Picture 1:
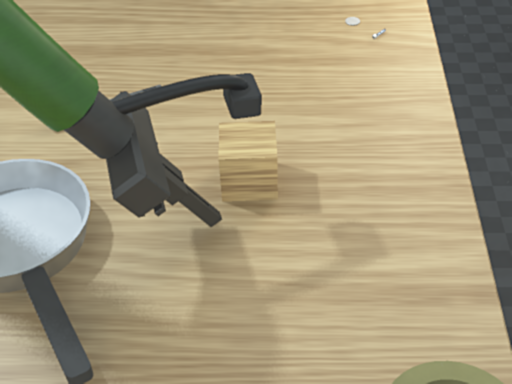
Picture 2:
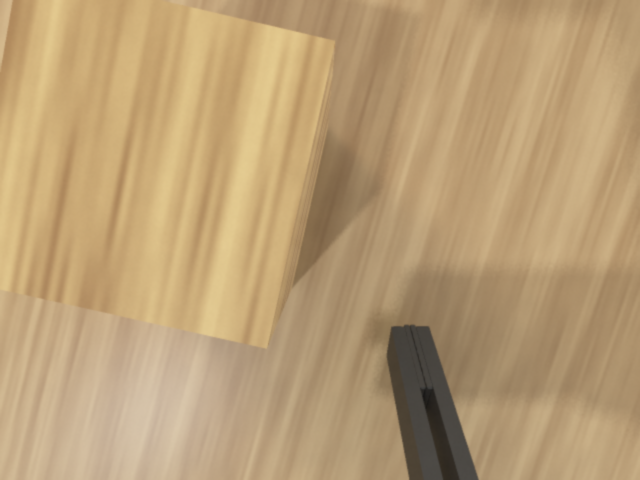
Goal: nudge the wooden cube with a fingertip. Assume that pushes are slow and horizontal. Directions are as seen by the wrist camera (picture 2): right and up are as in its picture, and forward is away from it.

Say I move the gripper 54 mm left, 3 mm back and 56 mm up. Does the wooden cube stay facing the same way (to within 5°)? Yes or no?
No

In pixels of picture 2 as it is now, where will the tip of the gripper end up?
(239, 164)
